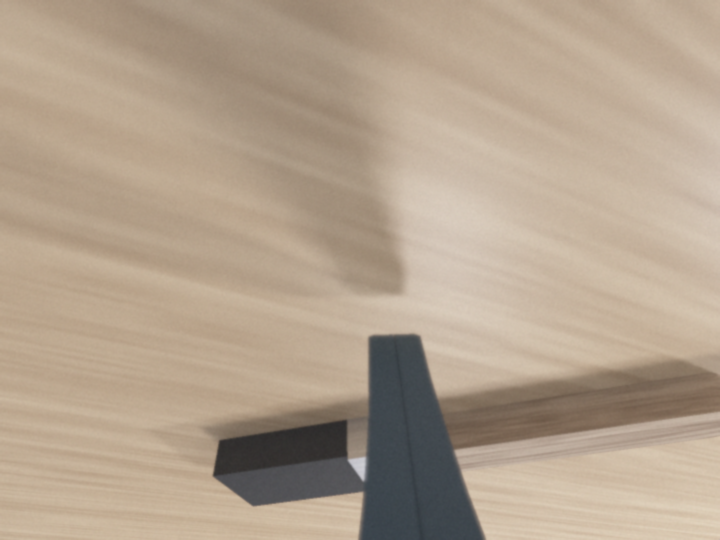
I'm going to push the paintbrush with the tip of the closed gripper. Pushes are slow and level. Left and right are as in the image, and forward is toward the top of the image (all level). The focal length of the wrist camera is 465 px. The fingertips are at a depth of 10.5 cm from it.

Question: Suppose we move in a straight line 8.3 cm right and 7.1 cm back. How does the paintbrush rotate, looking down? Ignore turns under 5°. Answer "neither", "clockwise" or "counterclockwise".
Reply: clockwise

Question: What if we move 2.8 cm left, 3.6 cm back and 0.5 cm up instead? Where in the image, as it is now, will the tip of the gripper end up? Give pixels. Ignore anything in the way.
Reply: (286, 436)

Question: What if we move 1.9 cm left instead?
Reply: (307, 342)

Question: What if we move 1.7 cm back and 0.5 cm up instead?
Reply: (391, 398)
